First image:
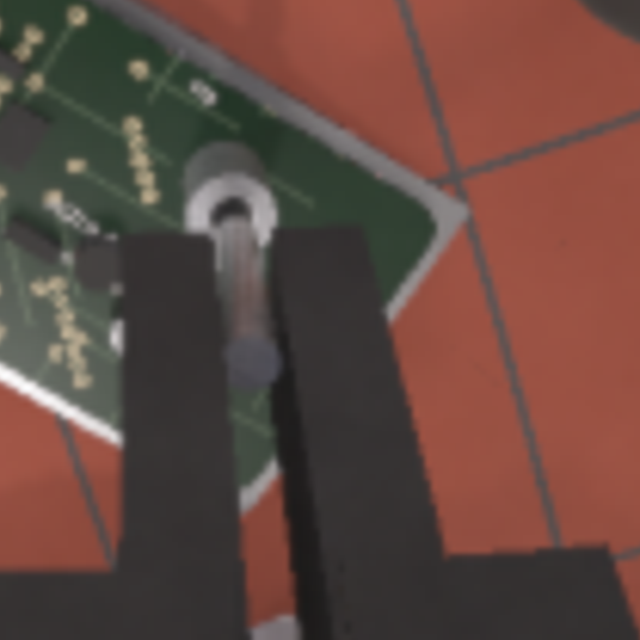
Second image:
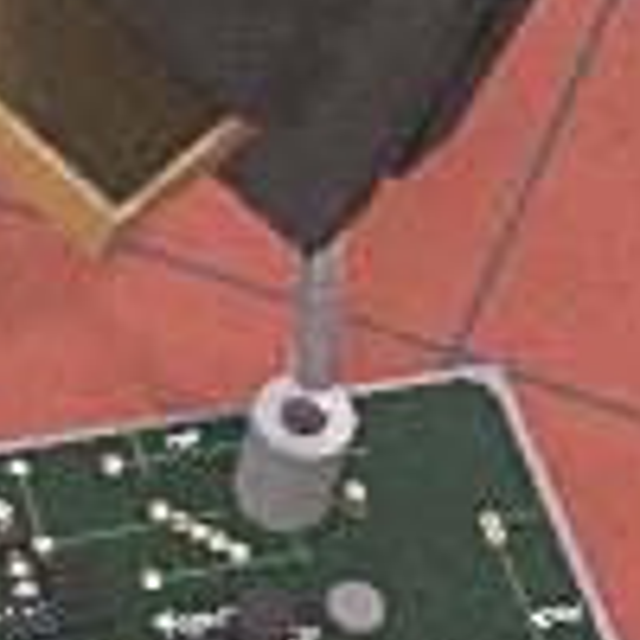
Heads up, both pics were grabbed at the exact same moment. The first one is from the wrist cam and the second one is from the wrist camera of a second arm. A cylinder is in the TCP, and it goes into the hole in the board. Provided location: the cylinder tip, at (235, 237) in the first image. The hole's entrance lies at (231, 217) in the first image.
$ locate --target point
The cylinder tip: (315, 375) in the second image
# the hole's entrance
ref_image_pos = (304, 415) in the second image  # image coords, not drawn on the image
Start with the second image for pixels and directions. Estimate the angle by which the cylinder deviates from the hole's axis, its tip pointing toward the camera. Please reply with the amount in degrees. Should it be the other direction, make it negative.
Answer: 2
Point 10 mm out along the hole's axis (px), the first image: (237, 248)
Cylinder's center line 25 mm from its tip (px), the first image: (241, 288)
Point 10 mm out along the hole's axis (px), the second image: (321, 356)
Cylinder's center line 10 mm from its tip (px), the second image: (318, 309)
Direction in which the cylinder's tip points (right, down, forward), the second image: [0.00, 0.65, 0.76]
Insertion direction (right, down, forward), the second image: [-0.15, 0.59, 0.79]
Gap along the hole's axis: 7 mm
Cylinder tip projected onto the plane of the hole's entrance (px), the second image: (304, 415)
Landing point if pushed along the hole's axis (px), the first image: (231, 217)
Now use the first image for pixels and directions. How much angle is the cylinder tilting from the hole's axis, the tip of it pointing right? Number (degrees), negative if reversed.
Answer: 1
